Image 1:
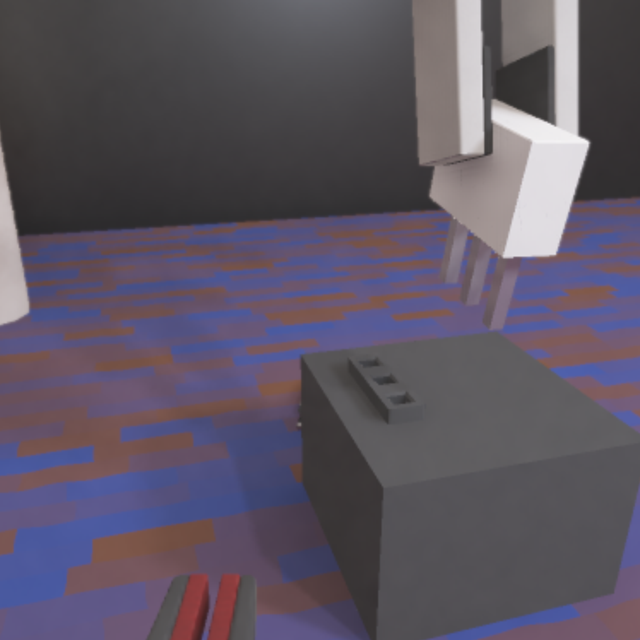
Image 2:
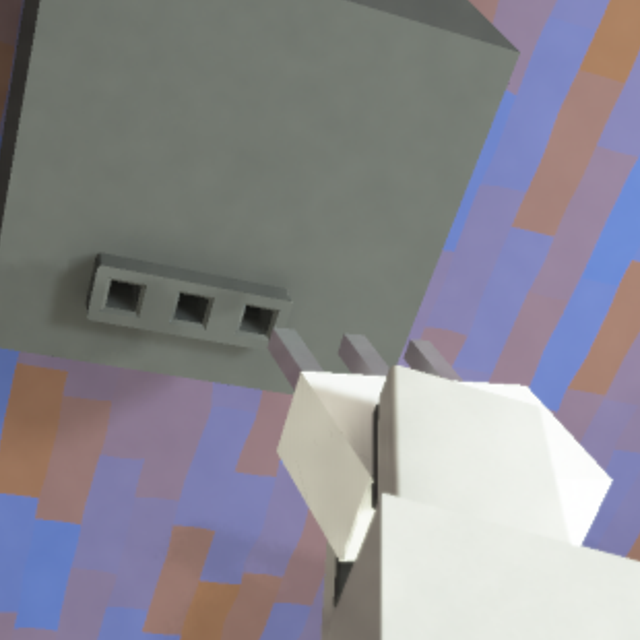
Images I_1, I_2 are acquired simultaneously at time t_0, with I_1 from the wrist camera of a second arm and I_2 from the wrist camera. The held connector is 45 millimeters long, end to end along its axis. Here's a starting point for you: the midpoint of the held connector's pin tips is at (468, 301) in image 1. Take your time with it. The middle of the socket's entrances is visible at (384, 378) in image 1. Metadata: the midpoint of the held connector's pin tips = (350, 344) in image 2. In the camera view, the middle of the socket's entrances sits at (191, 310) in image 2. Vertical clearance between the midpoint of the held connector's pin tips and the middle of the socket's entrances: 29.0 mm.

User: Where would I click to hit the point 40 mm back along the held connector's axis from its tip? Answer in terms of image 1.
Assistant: (506, 142)
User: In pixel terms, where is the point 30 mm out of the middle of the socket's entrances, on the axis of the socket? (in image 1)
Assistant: (388, 280)
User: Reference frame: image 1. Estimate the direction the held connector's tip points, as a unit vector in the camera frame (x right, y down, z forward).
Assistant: [-0.09, 0.85, 0.52]
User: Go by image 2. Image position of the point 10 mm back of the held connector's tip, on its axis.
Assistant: (375, 377)
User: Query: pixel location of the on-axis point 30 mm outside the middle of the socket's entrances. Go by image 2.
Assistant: (212, 405)
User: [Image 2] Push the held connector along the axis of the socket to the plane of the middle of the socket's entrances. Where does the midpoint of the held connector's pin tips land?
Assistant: (315, 259)
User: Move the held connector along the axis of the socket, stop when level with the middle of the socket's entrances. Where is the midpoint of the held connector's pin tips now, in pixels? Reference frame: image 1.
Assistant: (459, 402)
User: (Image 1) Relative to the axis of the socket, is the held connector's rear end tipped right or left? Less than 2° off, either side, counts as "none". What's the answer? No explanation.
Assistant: Right
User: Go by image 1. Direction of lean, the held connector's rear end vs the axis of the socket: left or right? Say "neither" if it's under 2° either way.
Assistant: Right
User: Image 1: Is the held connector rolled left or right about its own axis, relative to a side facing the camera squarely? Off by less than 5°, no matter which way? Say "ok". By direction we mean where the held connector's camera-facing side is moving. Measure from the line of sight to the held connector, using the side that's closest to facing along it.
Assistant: Right
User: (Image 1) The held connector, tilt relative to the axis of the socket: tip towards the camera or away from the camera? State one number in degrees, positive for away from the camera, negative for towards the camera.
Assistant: 7
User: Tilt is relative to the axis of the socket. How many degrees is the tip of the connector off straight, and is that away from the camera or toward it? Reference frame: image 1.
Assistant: 7°, away from the camera
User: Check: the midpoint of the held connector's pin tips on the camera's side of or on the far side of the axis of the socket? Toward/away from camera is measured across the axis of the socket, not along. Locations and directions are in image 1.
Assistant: Camera's side
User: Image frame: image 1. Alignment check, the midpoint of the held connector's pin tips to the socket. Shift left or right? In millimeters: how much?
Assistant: Left, 21 mm
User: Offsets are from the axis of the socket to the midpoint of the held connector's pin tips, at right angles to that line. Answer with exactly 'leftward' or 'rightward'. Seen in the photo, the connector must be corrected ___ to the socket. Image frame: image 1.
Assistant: leftward
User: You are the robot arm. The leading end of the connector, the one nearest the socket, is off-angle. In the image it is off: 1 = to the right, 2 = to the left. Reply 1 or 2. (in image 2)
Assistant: 2
